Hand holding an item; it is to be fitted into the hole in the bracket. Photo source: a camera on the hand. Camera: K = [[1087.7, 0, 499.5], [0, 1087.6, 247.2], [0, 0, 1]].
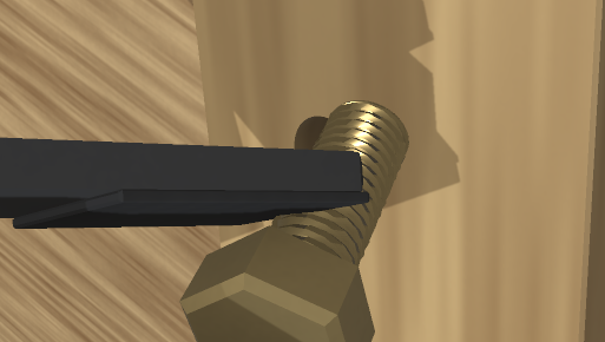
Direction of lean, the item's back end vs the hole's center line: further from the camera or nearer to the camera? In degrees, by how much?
8° nearer
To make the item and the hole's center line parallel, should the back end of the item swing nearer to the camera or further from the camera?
Further
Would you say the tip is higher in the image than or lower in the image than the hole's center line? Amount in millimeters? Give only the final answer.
0 mm
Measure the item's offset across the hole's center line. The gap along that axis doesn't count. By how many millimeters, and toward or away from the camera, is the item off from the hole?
11 mm toward the camera.
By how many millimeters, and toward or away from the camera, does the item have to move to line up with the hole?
11 mm away from the camera.
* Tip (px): (369, 133)
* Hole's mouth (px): (326, 156)
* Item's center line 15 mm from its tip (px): (316, 242)
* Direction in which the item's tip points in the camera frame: [0.20, -0.68, 0.71]
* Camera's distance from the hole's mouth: 11.3 cm
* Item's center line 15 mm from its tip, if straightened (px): (255, 186)
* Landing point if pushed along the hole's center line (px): (401, 118)
